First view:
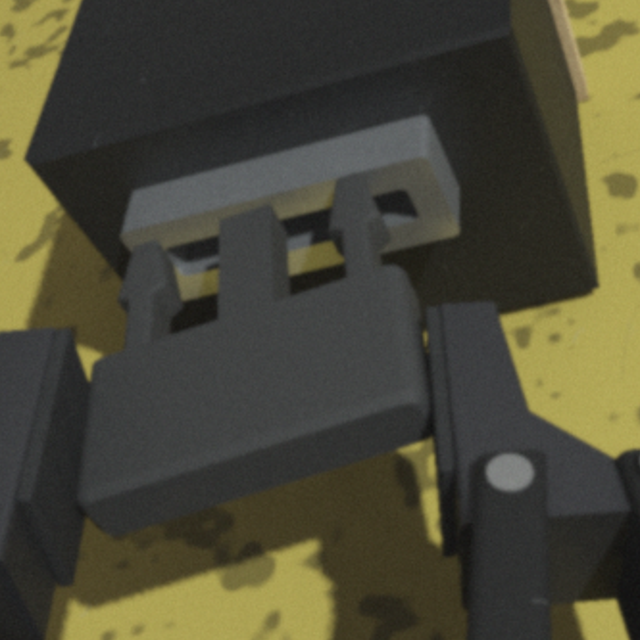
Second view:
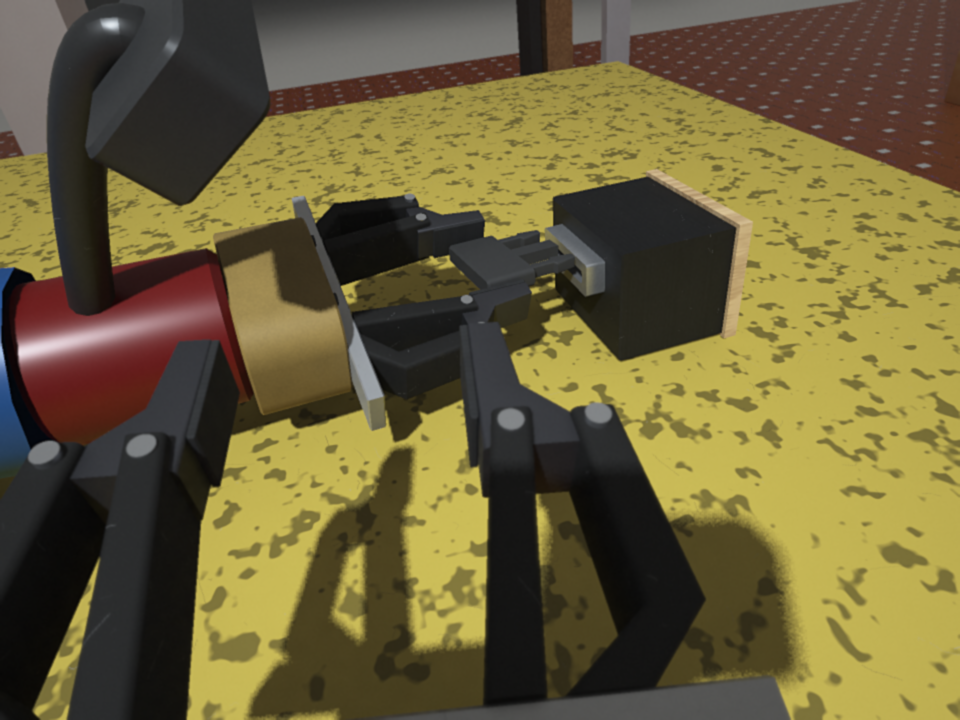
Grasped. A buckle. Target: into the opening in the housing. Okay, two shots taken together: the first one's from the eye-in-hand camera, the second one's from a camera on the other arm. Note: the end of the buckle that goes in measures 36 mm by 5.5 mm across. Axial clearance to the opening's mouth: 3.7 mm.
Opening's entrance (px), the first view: (290, 234)
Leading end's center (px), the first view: (253, 224)
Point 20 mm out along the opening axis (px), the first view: (276, 342)
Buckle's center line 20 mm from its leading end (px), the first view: (255, 325)
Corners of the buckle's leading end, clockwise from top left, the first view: (131, 246), (359, 170), (374, 202), (151, 275)
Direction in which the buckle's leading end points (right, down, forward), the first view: [-0.16, -0.70, 0.69]
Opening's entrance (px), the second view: (564, 260)
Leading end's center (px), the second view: (554, 247)
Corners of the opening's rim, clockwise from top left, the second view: (548, 239), (581, 271), (581, 283), (549, 251)
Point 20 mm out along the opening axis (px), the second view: (523, 270)
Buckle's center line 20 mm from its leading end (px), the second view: (515, 258)
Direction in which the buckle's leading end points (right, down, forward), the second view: [0.89, -0.29, 0.34]
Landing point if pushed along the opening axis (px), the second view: (562, 246)
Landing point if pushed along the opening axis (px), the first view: (256, 205)

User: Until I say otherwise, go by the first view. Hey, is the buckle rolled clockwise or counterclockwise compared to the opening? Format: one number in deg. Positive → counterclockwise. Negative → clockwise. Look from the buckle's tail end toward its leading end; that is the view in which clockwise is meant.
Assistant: -1

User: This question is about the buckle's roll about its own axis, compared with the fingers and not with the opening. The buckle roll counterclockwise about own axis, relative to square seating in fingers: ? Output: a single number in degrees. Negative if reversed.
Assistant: 16

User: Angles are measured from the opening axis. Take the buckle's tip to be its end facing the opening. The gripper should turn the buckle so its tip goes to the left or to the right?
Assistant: So the tip goes to the right.

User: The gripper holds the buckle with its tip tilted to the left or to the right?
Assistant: The tip is tilted to the left.

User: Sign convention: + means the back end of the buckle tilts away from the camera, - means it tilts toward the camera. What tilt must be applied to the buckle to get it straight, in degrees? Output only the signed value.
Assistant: +7

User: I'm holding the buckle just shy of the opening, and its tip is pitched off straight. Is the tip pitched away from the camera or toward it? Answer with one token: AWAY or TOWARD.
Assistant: AWAY

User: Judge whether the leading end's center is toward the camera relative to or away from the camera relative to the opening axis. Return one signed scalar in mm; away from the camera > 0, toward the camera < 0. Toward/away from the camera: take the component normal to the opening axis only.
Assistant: -4

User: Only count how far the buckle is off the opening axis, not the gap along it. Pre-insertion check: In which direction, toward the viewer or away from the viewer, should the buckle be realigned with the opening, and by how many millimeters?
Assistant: Away from the viewer, 4 mm

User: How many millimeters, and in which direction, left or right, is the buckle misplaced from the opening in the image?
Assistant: 5 mm, left
